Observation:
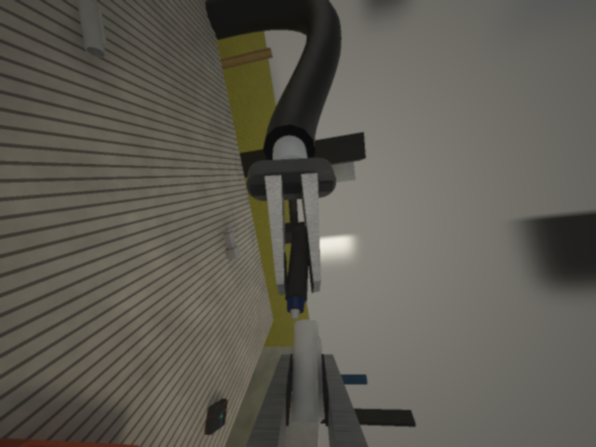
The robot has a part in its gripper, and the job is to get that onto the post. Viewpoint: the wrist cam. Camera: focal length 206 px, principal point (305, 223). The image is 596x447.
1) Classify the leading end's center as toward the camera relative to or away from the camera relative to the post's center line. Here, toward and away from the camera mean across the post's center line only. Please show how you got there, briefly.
Leading end at (306, 323), post at (294, 318)
Gap along the axis ≈ 0.5 mm
Pushed straight on, it lands at (306, 322)
Its miss has a component of 3.5 px away from the camera
Scale that way ≈ 0.47 px/mm
Offset = 3.5 / 0.47 = 7.4 mm
Answer: Away
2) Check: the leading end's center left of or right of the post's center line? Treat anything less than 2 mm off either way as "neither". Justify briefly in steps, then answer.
Leading end at (306, 323), post at (294, 318)
Gap along the axis ≈ 0.5 mm
Pushed straight on, it lands at (306, 322)
Its miss has a component of 11.9 px right
Scale that way ≈ 1.43 px/mm
Offset = 11.9 / 1.43 = 8.3 mm
Answer: Right
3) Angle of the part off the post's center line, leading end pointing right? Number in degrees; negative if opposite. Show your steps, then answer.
Leading end at (306, 323)
50 mm back along its center line: (306, 420)
If it were straight, that would be at (302, 420)
The difference has a component of 3.4 px right
At about 1.82 px/mm, that's 3.4 / 1.82 = 1.9 mm
Its back end leans asin(1.9 / 50) = 2° that way, so its leading end points left
Answer: -2
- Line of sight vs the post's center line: 72°
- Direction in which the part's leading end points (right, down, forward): [0.01, -0.74, 0.68]
